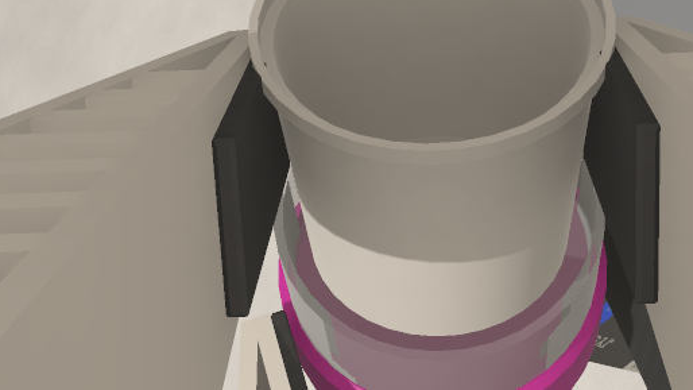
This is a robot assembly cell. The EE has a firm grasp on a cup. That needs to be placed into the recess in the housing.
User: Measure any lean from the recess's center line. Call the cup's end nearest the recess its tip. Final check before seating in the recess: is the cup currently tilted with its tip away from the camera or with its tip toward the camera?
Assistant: It is tilted with its tip 11° toward the camera.

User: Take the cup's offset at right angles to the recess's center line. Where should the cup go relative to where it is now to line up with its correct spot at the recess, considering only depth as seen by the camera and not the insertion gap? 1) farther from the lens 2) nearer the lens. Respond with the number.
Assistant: 1

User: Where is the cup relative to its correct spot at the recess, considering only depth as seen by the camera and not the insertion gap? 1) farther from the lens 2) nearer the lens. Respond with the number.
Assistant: 2
